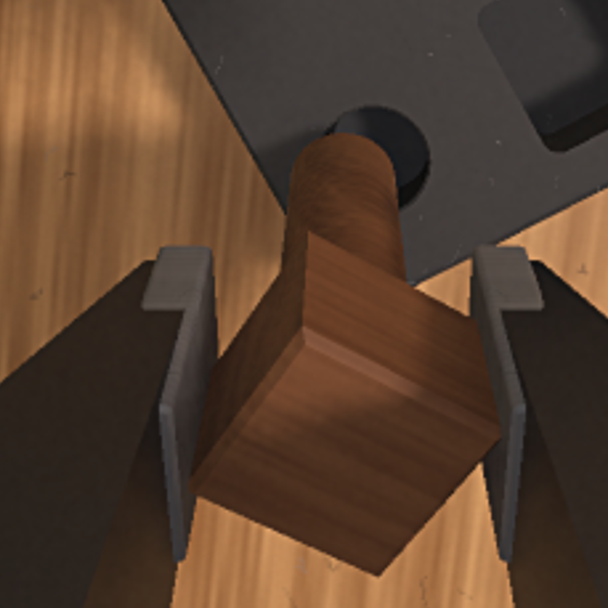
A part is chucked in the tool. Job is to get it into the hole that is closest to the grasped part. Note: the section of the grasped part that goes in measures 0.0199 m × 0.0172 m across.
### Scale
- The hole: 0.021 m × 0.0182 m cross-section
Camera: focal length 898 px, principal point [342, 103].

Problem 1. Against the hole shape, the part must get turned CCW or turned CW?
CW

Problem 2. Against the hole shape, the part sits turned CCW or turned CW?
CCW

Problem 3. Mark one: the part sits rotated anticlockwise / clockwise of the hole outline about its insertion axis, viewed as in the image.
anticlockwise

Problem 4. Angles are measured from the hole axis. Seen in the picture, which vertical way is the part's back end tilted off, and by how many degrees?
Down, 15.8°

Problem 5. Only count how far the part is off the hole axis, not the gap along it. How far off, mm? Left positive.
5 mm

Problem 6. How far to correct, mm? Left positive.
-5 mm

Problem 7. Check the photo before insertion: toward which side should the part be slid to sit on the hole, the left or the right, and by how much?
The right, 5 mm

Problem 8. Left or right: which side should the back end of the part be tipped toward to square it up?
Left

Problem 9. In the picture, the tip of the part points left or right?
left

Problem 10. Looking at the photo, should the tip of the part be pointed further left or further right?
It should be pointed further right.

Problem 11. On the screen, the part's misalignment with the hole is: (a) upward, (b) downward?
(b) downward

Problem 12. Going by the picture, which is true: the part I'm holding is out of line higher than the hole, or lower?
lower

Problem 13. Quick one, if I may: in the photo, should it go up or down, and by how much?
Up, 3 mm
